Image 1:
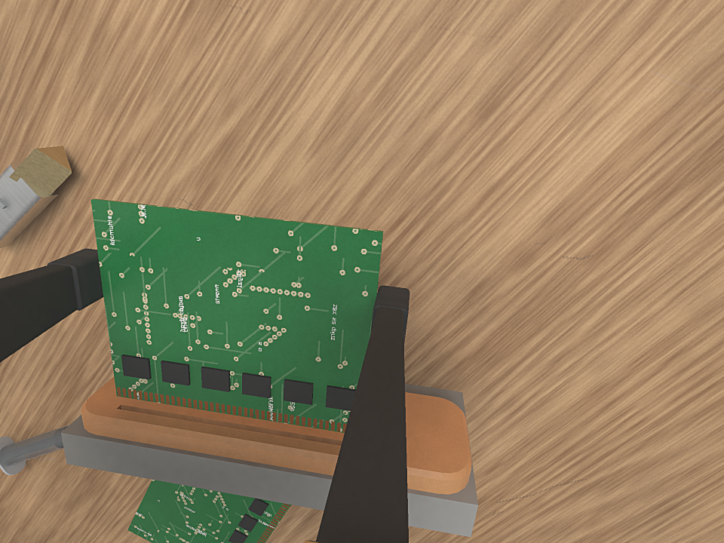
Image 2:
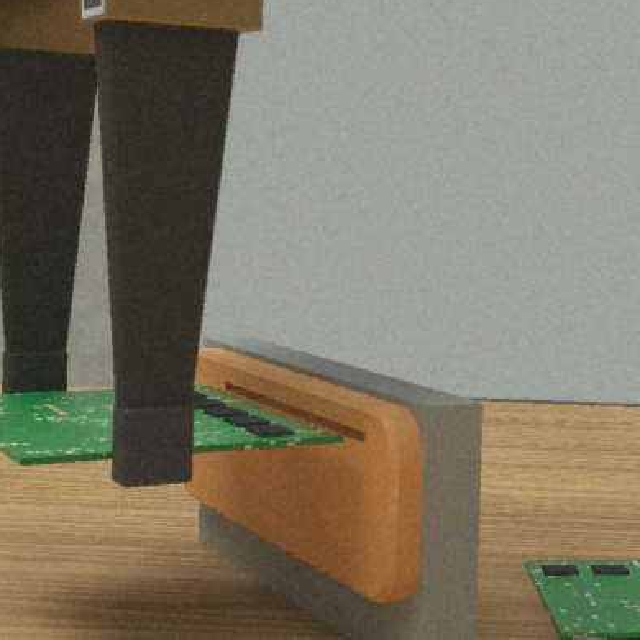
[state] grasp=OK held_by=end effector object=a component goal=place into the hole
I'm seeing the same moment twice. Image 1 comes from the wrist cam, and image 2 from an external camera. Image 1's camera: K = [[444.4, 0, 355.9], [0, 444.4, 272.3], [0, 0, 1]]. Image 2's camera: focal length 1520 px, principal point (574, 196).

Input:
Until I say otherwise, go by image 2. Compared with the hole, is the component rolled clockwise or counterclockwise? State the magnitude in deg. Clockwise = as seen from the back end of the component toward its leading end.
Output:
0.0°
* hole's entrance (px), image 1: (236, 426)
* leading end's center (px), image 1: (236, 414)
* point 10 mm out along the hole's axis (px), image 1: (236, 401)
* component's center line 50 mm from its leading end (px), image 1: (234, 278)
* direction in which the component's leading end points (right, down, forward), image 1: [-0.08, 0.93, 0.35]
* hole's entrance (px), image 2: (288, 409)
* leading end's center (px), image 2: (269, 410)
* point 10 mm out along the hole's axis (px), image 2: (250, 411)
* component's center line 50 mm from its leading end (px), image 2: (63, 422)
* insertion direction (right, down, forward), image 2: [0.84, 0.02, 0.55]
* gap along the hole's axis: 4.9 mm
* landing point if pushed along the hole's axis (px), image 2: (288, 409)
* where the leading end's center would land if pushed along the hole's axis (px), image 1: (236, 426)

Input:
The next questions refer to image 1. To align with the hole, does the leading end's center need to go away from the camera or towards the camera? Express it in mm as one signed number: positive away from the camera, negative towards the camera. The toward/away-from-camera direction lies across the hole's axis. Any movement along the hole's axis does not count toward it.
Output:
0.0
